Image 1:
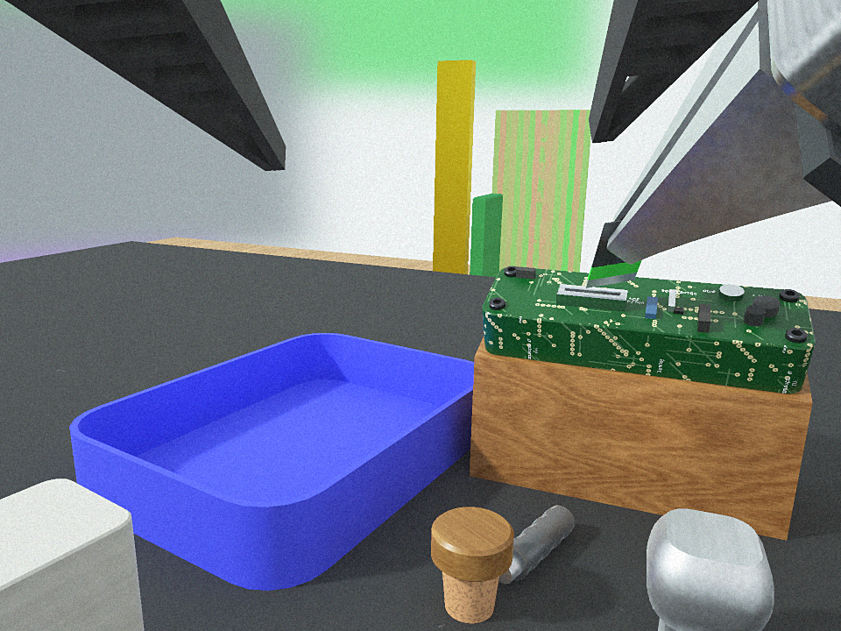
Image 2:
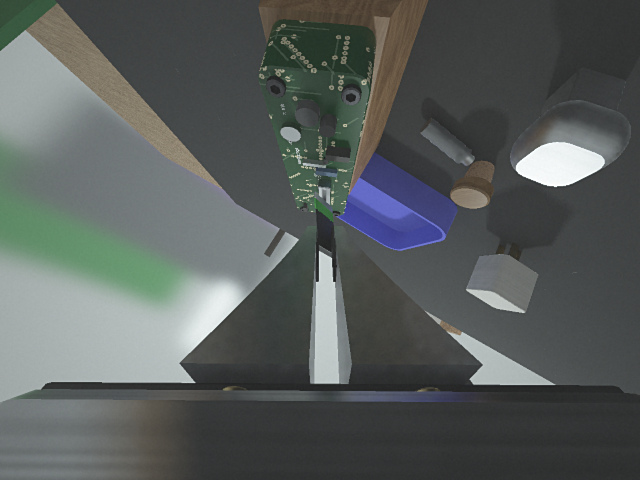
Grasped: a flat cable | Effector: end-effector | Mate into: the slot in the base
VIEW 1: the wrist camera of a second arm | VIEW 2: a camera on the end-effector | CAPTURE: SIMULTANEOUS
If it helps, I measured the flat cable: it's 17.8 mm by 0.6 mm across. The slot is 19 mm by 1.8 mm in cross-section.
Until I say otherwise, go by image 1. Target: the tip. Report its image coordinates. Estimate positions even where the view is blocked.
(609, 283)
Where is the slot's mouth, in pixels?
(591, 291)
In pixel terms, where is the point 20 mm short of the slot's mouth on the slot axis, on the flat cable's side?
(594, 241)
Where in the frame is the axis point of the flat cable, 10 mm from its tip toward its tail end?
(616, 263)
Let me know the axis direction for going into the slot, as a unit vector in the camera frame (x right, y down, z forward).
[0.11, 0.82, 0.56]
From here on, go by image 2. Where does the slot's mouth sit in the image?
(324, 197)
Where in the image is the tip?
(323, 199)
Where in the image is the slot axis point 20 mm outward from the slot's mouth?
(318, 231)
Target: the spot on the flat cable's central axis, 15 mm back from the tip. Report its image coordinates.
(325, 224)
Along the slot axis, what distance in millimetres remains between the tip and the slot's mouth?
4.0 mm
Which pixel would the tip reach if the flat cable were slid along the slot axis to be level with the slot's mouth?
(324, 193)
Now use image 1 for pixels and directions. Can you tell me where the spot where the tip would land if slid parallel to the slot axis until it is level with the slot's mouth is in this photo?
(609, 293)
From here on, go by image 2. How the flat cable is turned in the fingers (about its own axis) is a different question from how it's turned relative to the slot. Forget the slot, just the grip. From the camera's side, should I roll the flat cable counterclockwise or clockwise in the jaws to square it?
clockwise
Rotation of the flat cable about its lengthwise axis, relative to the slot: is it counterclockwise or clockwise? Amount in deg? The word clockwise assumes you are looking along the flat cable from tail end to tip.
Counterclockwise, 31°
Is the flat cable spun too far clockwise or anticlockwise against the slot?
anticlockwise
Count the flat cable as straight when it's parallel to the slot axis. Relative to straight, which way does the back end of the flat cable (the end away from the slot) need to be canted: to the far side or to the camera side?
Far side
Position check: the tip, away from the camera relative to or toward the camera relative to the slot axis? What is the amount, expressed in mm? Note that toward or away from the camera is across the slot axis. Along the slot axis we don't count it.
Toward, 5.9 mm
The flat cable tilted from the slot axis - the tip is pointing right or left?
Left
